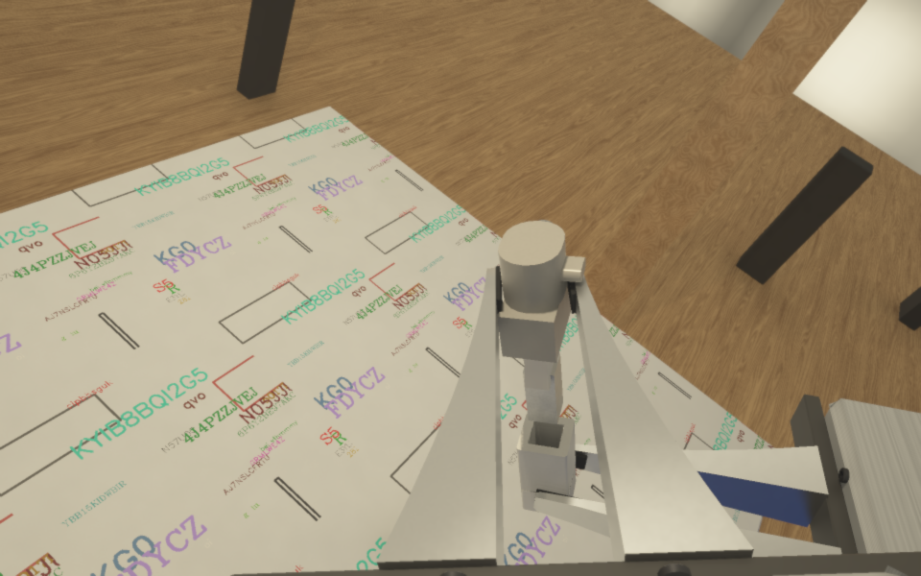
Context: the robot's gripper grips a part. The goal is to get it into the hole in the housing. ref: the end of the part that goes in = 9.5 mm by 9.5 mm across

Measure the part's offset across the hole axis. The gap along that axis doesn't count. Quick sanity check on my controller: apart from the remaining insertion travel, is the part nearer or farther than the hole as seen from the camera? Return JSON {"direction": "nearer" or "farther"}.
{"direction": "farther"}
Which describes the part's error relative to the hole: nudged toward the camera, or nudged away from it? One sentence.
It's nudged away from the camera.
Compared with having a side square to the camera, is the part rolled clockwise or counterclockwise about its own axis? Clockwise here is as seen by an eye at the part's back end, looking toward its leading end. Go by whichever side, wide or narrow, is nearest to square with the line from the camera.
clockwise
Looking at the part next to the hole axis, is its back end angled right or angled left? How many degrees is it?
left, 1 deg
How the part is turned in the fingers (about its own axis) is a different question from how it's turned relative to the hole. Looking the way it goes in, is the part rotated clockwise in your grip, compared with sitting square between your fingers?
Yes
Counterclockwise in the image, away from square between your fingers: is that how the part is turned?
No
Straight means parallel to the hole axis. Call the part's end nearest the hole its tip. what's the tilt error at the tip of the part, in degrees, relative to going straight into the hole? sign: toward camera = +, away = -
-2°
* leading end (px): (545, 411)
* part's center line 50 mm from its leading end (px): (535, 289)
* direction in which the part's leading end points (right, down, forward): [0.13, 0.79, 0.60]
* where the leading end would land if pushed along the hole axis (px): (546, 429)
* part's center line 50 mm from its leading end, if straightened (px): (538, 286)
